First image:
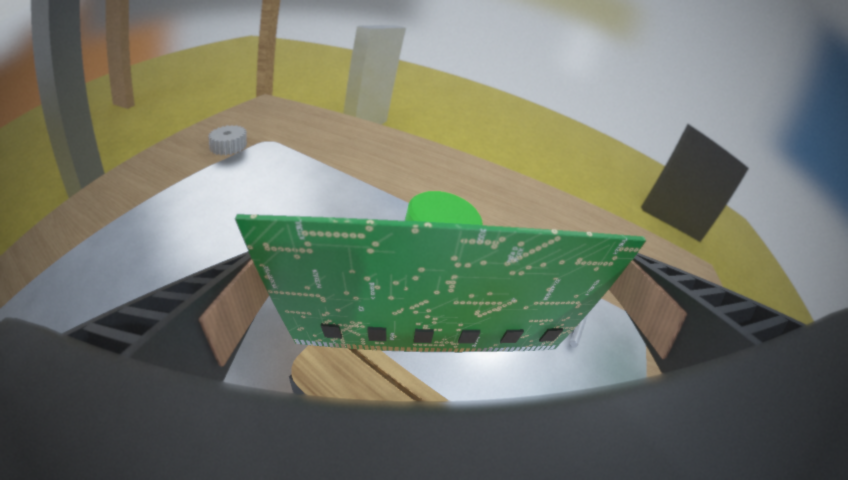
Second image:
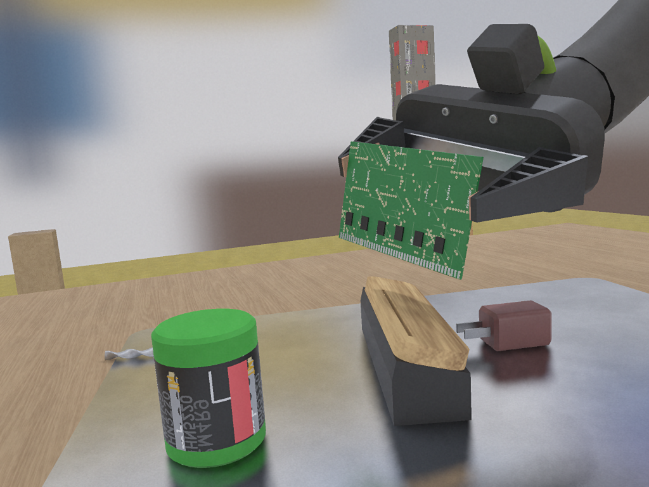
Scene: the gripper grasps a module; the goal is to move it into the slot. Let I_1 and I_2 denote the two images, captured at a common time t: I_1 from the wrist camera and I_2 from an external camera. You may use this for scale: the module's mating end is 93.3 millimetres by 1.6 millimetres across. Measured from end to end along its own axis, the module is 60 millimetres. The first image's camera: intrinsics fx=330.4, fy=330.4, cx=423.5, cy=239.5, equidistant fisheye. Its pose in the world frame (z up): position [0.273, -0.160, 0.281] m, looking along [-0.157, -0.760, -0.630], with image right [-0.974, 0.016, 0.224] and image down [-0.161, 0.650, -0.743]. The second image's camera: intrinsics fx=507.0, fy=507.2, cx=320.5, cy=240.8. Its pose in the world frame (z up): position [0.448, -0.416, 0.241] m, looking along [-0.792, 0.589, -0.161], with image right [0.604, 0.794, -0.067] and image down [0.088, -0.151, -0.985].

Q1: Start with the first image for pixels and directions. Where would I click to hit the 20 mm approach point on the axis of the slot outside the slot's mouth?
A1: (435, 400)
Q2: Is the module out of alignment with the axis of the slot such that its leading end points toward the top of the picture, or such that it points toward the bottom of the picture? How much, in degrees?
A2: down, 5 degrees
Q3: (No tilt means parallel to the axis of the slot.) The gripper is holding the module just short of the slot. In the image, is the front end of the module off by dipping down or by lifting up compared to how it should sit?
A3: down
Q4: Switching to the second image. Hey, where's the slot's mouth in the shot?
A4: (395, 308)
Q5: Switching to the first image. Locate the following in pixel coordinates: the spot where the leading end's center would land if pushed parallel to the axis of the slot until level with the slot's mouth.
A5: (422, 374)
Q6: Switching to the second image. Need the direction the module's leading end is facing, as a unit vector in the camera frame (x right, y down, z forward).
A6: [-0.12, 0.97, 0.20]
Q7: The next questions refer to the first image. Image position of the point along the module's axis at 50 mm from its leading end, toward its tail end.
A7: (452, 258)
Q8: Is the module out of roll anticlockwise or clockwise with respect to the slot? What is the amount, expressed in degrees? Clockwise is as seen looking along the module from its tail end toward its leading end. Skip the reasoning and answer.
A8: anticlockwise, 37 degrees
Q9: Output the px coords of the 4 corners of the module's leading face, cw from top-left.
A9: (302, 340), (548, 346), (549, 350), (301, 344)
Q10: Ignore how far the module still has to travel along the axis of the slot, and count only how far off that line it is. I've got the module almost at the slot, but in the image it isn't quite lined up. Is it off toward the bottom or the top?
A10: top
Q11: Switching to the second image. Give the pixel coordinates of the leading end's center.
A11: (392, 256)
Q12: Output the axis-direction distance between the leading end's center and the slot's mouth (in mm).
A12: 33 mm
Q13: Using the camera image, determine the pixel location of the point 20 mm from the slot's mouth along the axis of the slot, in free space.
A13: (402, 276)
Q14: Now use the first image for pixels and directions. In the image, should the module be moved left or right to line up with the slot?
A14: Right
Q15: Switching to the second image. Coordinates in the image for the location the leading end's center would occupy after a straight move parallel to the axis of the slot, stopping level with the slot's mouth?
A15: (380, 311)
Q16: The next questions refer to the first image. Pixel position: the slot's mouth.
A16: (430, 408)
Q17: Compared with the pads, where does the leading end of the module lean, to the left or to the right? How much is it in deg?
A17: left, 5 degrees
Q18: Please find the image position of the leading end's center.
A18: (429, 350)
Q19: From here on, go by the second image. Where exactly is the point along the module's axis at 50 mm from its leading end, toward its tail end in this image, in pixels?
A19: (405, 167)
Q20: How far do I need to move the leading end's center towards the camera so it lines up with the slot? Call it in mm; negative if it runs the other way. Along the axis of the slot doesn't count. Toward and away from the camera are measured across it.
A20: -14
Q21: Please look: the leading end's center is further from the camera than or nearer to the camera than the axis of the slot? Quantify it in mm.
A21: nearer, 14 mm
